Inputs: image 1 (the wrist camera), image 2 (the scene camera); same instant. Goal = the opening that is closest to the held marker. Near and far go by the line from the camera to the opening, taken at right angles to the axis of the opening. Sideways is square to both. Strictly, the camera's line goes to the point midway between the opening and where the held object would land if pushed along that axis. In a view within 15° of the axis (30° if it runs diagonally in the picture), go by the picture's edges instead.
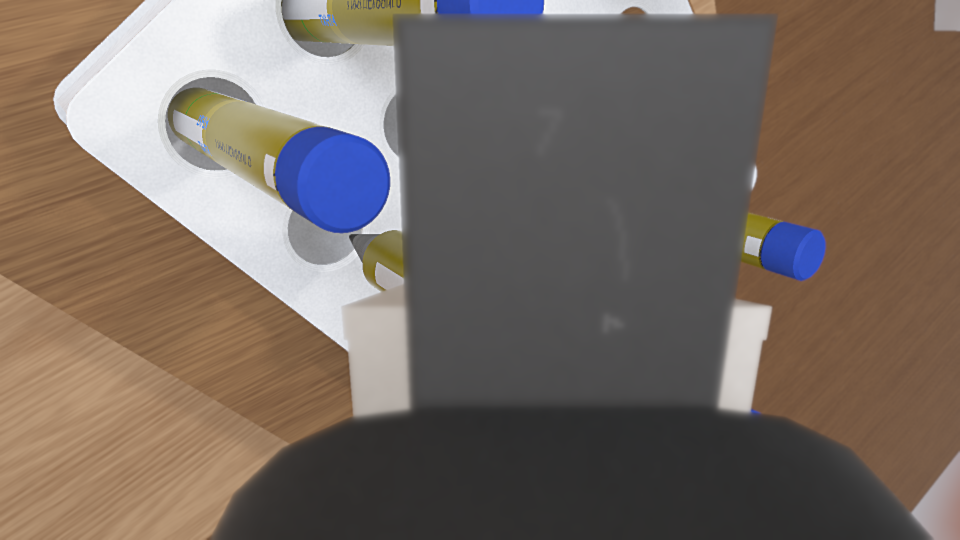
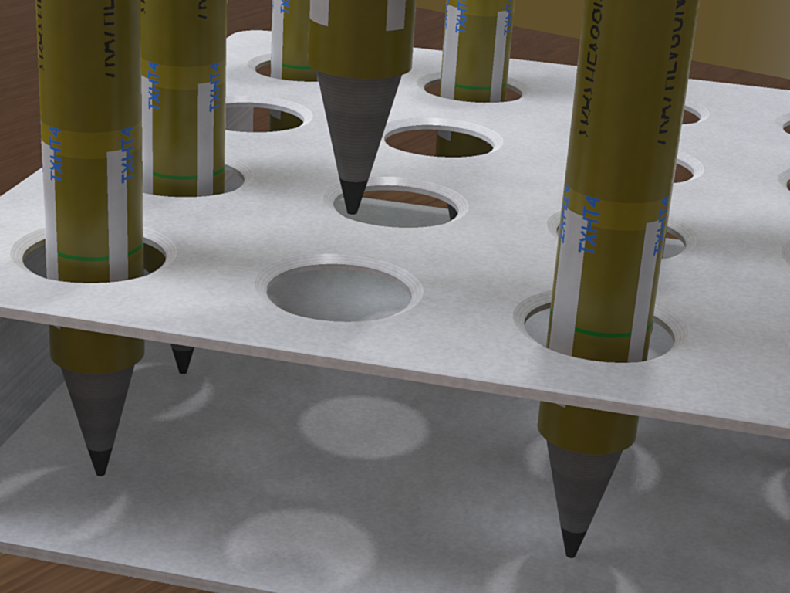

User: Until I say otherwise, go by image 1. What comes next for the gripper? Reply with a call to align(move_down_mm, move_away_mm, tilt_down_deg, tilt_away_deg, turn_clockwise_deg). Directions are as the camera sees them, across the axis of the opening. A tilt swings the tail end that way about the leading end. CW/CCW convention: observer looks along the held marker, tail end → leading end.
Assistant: align(1.2, -1.3, 0, 0, 0)
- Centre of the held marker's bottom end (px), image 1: (351, 236)
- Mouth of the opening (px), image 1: (328, 227)
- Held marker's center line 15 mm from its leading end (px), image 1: (376, 251)
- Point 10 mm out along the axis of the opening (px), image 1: (342, 236)
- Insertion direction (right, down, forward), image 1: [-0.57, -0.29, 0.77]
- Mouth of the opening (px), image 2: (339, 285)
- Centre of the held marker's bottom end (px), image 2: (352, 212)
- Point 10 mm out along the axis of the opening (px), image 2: (342, 225)
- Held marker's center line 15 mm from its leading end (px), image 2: (356, 117)
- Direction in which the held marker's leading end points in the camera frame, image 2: [-0.06, 0.91, 0.40]
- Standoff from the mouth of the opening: 12 mm
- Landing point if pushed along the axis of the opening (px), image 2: (348, 283)
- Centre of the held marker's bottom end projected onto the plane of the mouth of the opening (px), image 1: (334, 226)
